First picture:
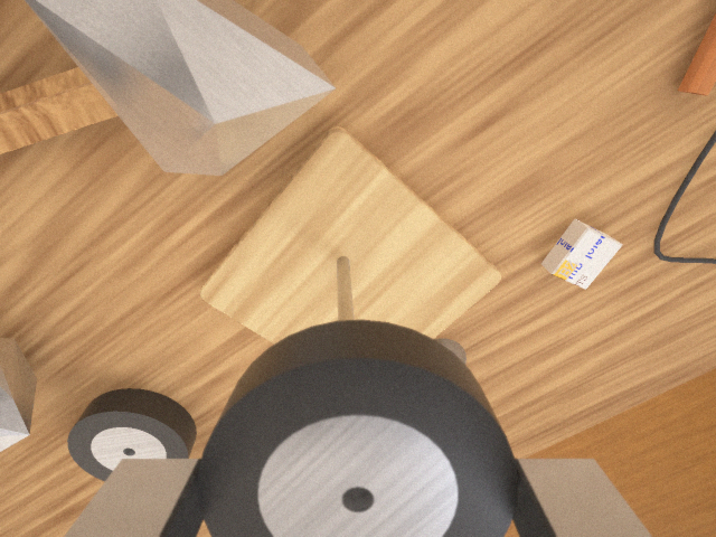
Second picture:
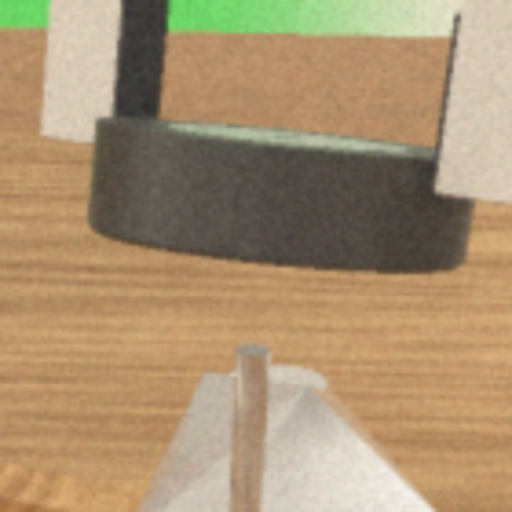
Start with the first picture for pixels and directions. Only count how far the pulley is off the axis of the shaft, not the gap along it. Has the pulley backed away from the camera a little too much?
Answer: No
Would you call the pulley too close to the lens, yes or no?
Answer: Yes
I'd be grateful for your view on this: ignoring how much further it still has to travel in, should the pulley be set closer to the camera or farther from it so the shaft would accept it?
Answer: farther
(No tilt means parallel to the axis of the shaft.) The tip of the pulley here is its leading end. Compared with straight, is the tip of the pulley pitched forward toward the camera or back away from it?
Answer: The tip is pitched back away from the camera.
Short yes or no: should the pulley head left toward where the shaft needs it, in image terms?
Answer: Yes
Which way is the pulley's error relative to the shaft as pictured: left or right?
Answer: Right
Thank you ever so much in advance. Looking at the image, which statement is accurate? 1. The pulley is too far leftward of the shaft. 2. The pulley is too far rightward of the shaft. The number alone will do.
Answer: 2
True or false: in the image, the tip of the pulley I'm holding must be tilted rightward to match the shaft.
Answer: False
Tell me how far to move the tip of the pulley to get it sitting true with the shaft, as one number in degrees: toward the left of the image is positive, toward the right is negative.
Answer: 3°
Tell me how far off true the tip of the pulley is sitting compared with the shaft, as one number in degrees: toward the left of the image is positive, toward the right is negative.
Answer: -3°
